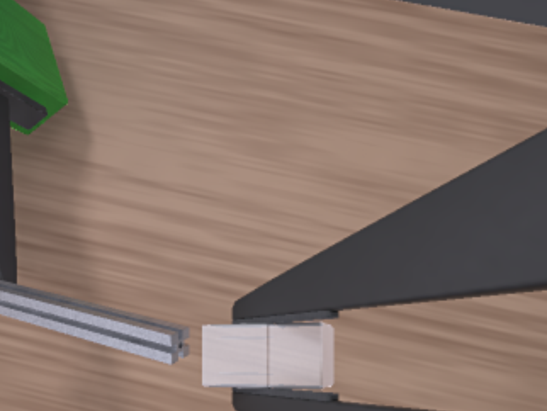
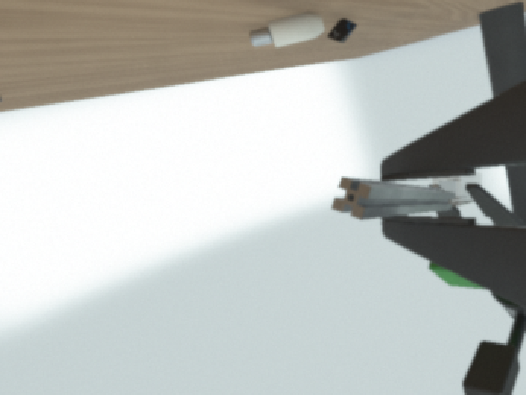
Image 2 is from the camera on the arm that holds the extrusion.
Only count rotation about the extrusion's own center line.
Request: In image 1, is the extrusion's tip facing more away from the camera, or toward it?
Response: Toward
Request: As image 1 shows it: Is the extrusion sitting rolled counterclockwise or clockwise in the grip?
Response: Counterclockwise
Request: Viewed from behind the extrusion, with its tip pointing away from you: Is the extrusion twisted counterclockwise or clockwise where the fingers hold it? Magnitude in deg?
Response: Clockwise, 20°
